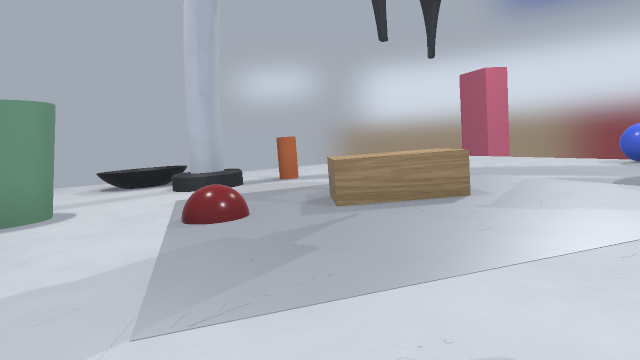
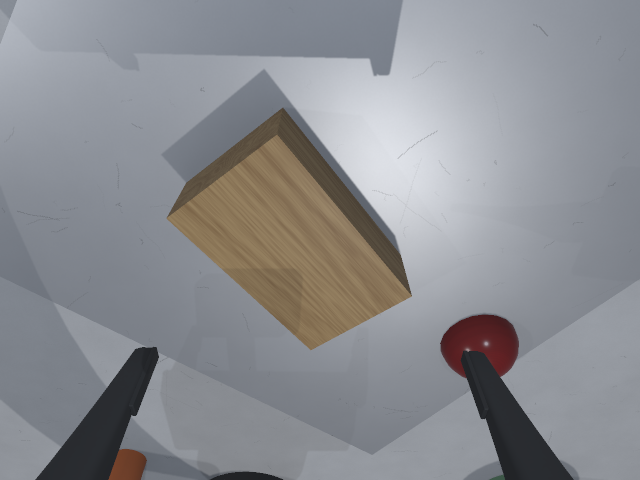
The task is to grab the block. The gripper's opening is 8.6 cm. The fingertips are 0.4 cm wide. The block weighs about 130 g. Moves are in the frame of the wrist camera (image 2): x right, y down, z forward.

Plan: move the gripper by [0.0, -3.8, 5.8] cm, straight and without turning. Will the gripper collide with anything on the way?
No.

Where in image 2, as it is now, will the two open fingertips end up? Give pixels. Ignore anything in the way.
[208, 223] and [416, 227]

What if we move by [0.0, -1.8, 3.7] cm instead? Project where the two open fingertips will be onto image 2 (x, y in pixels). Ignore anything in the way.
[194, 277] and [429, 280]

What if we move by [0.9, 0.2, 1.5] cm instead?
[204, 344] and [475, 348]
